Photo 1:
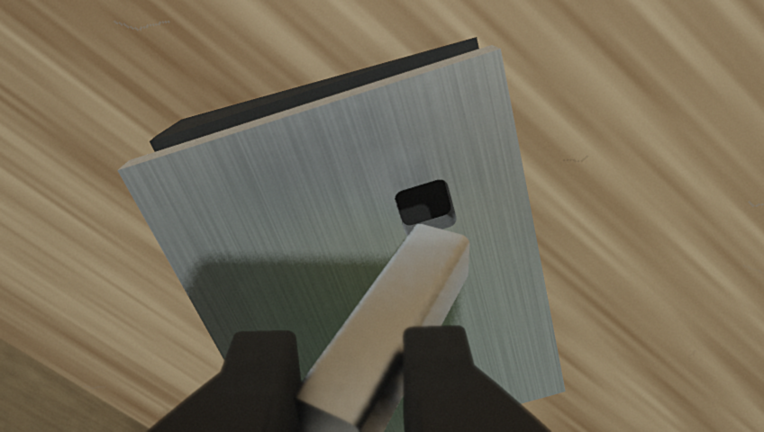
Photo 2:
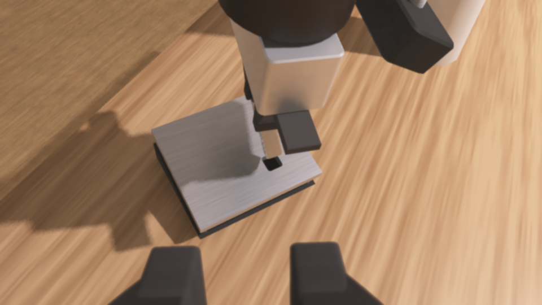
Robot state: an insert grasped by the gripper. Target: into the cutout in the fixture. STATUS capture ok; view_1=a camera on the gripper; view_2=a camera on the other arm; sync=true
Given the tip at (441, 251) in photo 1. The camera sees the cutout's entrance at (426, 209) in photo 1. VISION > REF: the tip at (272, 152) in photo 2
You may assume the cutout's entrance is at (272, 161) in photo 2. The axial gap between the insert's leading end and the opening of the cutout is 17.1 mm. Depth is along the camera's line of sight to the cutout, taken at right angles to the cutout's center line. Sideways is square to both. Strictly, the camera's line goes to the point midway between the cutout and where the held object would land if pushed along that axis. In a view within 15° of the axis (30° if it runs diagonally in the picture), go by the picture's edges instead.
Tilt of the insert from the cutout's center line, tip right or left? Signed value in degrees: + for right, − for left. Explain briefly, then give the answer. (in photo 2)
Tip at (272, 152)
10 mm back along its center line: (270, 141)
If it were straight, that would be at (275, 145)
The difference has a component of 6.3 px left
At about 1.39 px/mm, that's 6.3 / 1.39 = 4.5 mm
Its back end leans asin(4.5 / 10) = 27° that way, so its tip points right
Answer: +27
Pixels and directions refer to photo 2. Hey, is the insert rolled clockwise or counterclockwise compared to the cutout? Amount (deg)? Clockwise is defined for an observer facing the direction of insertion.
Clockwise, 15°
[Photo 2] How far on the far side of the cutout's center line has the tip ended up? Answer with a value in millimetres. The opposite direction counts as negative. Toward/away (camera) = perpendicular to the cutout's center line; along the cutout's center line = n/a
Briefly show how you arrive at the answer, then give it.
Photo 2: tip at (272, 152), cutout at (272, 161)
Photo 1: tip at (441, 251), cutout at (426, 209)
Let g be the gap along the axis, d the offset away from photo 2's camera, and s the offset to the right in photo 2
s ≈ -1.7 mm
In photo 2 it looks 6.5 mm out along the axis: 0.48 g + 0.88 d = 6.5
In photo 1 it looks 9.8 mm out along the axis: 0.44 g - 0.69 d - 0.57 s = 9.8
Solving: g = 17.1 mm, d = -1.9 mm
Answer: -1.9
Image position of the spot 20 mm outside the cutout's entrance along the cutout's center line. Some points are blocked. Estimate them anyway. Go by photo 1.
(440, 248)
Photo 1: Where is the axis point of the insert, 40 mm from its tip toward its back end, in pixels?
(346, 402)
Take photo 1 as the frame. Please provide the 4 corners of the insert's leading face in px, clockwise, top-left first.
(414, 222), (470, 236), (467, 280), (415, 265)
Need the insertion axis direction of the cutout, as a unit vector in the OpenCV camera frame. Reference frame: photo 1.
[-0.07, -0.42, 0.91]
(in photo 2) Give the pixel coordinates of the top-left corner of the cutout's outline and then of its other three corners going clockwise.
(260, 158), (275, 151), (283, 165), (268, 172)
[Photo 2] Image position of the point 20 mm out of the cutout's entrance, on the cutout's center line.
(276, 149)
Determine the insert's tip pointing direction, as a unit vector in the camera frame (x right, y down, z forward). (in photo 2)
[0.20, 0.82, 0.54]
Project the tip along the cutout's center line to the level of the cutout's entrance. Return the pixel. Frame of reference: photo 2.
(269, 163)
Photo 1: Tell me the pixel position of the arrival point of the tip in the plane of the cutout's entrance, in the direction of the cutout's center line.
(428, 218)
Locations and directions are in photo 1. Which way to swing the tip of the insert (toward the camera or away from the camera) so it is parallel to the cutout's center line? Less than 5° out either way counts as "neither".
neither
